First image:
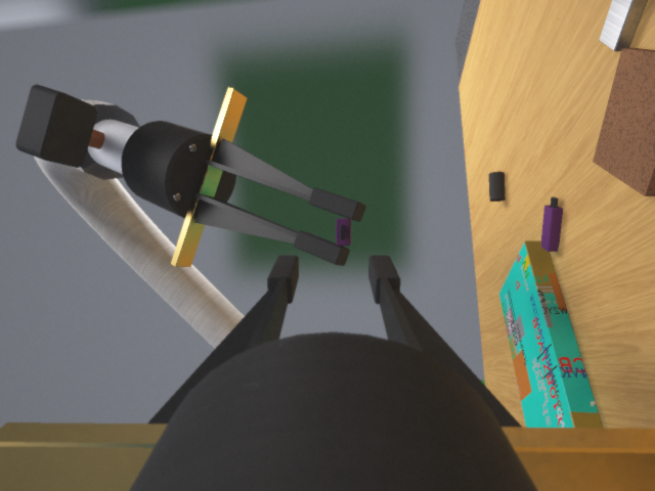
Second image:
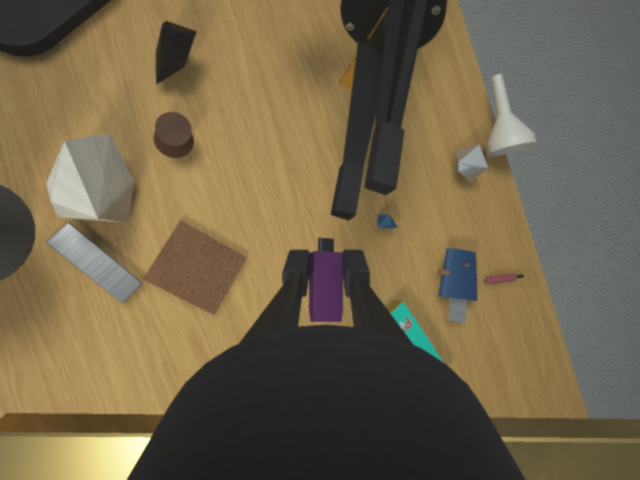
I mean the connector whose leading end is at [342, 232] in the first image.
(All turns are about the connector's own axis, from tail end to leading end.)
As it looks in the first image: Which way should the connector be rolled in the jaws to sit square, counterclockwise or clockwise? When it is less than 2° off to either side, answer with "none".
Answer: Clockwise
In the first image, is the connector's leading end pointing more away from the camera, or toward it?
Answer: Toward
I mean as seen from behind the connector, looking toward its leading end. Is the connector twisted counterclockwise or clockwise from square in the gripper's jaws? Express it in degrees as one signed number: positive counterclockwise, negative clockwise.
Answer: -21
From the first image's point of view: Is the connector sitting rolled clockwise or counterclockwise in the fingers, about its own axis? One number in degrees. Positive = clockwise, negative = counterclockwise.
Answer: -21
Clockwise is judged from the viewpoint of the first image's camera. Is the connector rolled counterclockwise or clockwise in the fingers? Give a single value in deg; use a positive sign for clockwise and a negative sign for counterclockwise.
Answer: -21
